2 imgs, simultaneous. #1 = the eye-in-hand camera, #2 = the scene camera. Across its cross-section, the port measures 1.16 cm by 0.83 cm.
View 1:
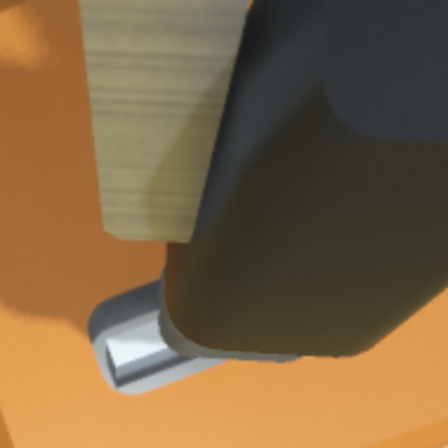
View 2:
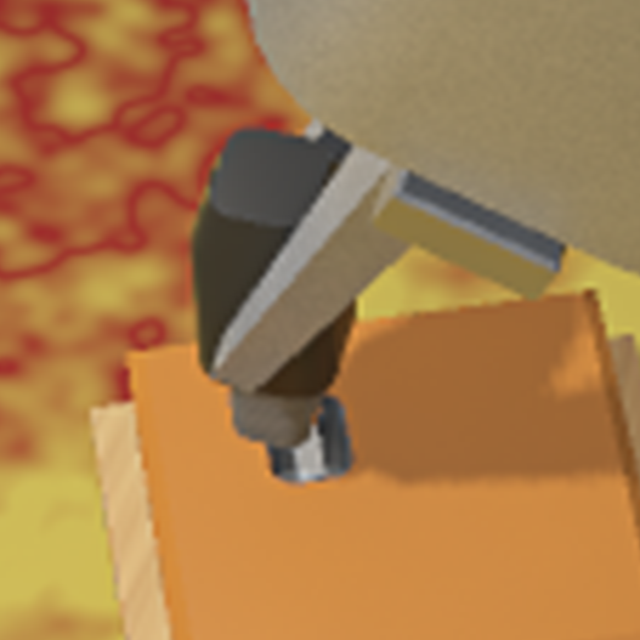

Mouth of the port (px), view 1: (163, 331)
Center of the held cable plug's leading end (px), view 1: (237, 306)
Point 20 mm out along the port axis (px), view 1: (174, 264)
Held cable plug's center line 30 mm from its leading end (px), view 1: (385, 114)
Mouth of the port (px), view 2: (307, 438)
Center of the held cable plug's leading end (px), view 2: (281, 398)
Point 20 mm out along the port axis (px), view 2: (294, 302)
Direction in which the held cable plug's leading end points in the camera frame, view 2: [-0.11, 0.52, 0.85]
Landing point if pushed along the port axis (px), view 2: (288, 473)
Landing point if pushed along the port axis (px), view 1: (224, 339)

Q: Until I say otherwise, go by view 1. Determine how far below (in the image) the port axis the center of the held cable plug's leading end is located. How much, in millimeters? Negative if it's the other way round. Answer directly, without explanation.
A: 0.8

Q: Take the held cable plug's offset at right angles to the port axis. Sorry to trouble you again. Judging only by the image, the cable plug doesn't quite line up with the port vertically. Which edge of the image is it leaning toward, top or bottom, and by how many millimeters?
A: Bottom, 0.8 mm

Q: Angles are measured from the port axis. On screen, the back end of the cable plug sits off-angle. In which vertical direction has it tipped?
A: Up

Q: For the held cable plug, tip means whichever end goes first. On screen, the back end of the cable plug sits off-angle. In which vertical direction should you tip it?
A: Down

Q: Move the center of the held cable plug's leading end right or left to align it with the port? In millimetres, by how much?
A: Left, 4.8 mm

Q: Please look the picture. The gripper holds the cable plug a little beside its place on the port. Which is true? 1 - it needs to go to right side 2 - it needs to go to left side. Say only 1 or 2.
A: 2

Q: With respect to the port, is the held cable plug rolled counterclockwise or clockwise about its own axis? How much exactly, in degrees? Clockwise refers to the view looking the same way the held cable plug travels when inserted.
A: Clockwise, 23°
